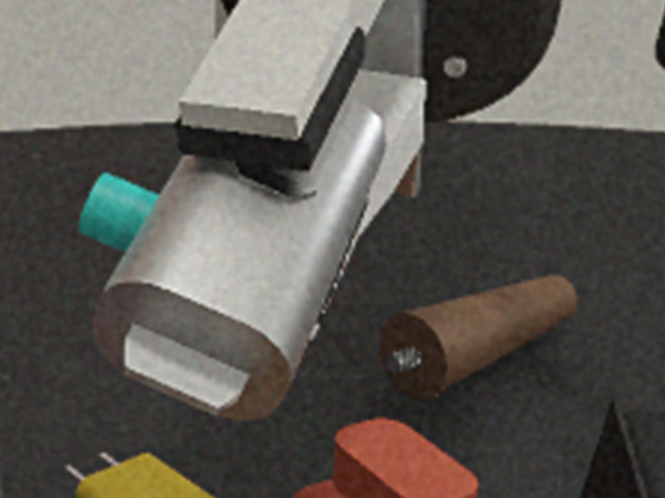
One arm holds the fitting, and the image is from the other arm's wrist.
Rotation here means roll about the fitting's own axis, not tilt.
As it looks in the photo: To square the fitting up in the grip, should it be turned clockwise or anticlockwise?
Anticlockwise

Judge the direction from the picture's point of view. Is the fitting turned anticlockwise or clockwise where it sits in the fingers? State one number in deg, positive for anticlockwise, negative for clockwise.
-21
